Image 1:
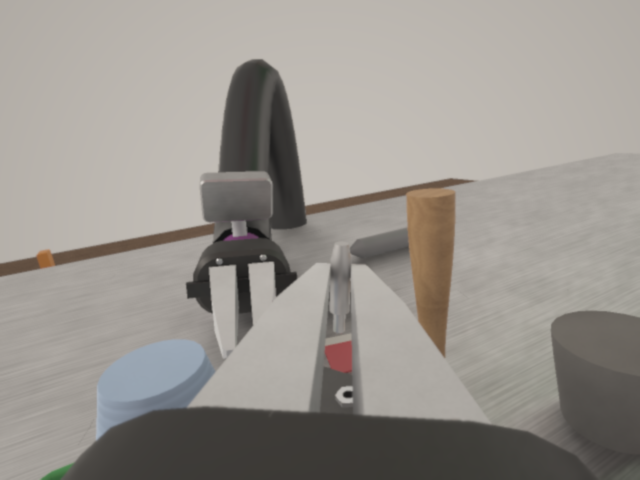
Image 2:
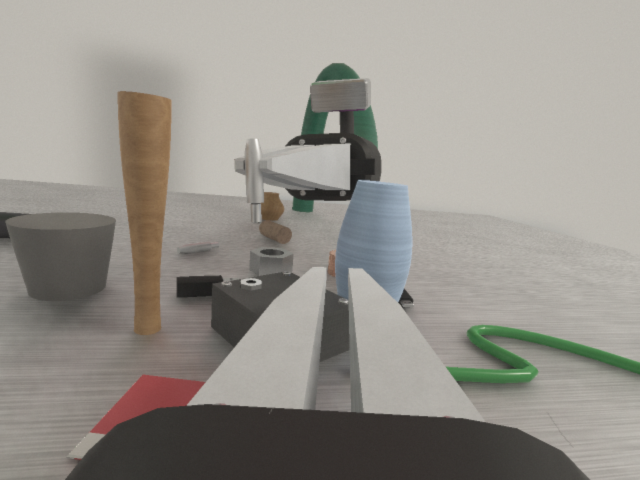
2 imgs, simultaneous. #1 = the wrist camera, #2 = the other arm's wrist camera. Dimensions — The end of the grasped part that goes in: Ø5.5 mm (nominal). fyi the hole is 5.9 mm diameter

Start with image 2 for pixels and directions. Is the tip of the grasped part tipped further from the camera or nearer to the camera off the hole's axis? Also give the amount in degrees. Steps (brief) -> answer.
If it were straight, the grasped part would be seen about 79° from end-on
It's seen about 82° from end-on
Its tail end leans 82 - 79 = 3° further from the camera, so its tip points nearer to the camera
Final answer: Nearer, 3°

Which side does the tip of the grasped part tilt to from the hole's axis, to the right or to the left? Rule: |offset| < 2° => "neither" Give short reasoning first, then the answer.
Tip at (256, 223)
30 mm back along its center line: (253, 165)
If it were straight, that would be at (259, 165)
The difference has a component of 5.8 px to the left
At about 1.99 px/mm, that's 5.8 / 1.99 = 2.9 mm
Its tail end leans asin(2.9 / 30) = 6° that way, so its tip points to the right
Final answer: Right

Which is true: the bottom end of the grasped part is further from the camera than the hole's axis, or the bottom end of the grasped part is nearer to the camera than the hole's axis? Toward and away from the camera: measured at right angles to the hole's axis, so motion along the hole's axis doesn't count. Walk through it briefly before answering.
Image 2: tip at (256, 223), hole at (251, 281)
Image 1: tip at (338, 331), hole at (348, 394)
Let g be the gap along the axis, d the offset away from image 2's camera, and s the offset to the right in image 2
s ≈ 0.9 mm
In image 2 it looks 30.9 mm out along the axis: 0.94 g + 0.34 d = 30.9
In image 1 it looks 27.1 mm out along the axis: 0.77 g - 0.57 d - 0.27 s = 27.1
Solving: g = 33.7 mm, d = -2.4 mm
Final answer: Nearer

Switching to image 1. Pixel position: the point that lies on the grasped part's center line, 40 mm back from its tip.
(341, 249)

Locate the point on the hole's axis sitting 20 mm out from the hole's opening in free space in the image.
(345, 358)

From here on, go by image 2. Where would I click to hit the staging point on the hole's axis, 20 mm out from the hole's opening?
(253, 247)

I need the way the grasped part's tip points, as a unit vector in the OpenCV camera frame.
[0.01, 0.98, 0.18]

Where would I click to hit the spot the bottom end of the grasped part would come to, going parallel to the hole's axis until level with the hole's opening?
(252, 283)

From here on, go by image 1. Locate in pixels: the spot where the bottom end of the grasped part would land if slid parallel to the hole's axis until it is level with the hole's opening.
(344, 392)

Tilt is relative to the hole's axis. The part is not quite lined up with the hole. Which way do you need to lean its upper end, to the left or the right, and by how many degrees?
To the left, 6°

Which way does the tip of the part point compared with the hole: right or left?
Left
